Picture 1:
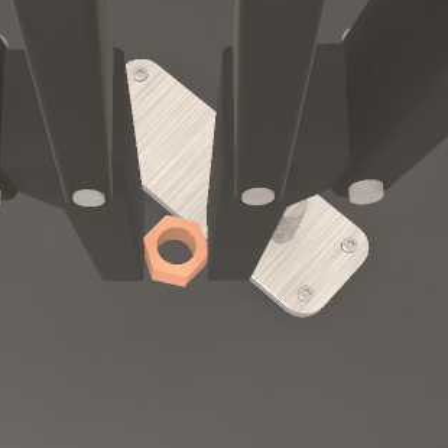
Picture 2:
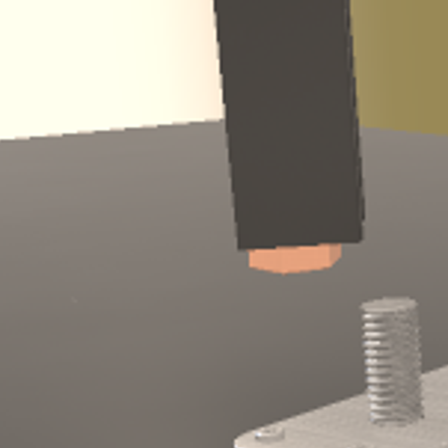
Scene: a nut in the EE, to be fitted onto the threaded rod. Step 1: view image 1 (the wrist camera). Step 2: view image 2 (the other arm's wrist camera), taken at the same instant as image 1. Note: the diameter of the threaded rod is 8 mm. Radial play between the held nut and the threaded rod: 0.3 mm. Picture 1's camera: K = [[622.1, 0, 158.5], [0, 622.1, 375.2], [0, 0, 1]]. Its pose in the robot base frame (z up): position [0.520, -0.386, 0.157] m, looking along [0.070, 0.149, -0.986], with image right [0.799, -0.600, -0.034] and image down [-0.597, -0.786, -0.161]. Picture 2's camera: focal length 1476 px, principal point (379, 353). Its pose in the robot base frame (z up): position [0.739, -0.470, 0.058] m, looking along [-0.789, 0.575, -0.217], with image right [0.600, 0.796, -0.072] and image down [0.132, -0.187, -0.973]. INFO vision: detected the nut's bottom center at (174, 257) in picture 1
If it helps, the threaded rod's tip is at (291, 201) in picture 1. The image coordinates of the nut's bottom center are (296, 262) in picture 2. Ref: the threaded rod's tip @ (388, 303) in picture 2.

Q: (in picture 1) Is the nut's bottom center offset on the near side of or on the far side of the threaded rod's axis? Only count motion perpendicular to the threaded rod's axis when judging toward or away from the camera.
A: Near side
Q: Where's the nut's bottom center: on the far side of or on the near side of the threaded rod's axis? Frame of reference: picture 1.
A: Near side
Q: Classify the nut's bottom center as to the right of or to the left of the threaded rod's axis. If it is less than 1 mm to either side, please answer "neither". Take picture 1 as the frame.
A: Left
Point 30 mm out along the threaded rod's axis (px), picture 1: (320, 130)
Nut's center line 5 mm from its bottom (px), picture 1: (175, 249)
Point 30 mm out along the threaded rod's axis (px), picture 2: (372, 82)
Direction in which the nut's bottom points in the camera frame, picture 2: [0.05, 0.95, 0.30]
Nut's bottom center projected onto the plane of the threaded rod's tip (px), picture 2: (297, 277)
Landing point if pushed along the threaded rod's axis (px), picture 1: (174, 260)
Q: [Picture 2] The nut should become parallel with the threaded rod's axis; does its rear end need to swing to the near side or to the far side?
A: Far side
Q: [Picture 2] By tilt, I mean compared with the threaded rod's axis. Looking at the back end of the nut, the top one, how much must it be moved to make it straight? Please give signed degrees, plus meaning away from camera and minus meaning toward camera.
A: +5.0°
